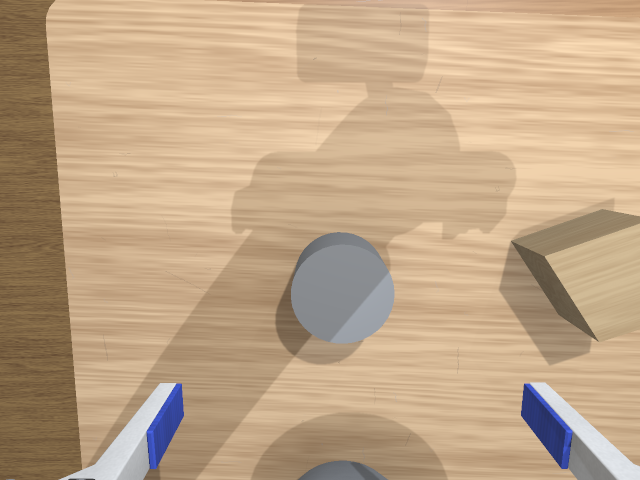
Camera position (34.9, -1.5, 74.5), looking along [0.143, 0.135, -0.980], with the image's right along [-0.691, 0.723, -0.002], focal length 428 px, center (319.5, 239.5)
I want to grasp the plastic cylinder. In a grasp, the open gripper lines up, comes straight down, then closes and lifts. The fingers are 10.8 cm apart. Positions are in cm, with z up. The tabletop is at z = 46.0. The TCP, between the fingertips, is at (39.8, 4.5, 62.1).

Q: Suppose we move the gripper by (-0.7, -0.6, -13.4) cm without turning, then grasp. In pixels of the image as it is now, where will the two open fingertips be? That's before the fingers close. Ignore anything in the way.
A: (250, 265) and (424, 264)

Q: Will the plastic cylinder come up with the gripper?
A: Yes

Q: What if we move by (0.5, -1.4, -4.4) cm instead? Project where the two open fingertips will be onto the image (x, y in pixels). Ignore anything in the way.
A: (183, 326) and (441, 326)

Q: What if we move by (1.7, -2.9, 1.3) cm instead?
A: (53, 399) and (430, 399)

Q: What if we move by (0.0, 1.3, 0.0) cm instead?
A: (214, 425) and (548, 424)

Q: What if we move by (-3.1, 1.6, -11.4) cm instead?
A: (302, 270) and (490, 269)
